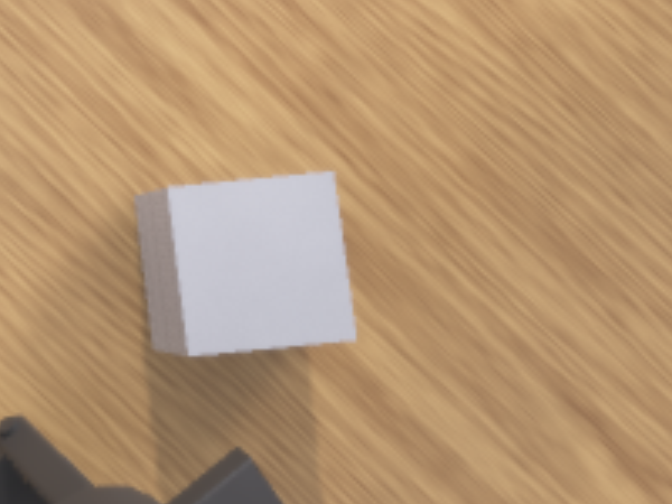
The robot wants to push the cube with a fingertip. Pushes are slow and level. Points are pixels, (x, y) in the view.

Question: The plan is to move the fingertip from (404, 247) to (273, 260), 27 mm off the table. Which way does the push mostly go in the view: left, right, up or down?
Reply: left

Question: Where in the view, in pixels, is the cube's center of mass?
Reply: (239, 264)

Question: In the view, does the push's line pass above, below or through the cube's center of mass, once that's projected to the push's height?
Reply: Through it

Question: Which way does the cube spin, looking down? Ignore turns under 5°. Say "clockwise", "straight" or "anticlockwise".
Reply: straight
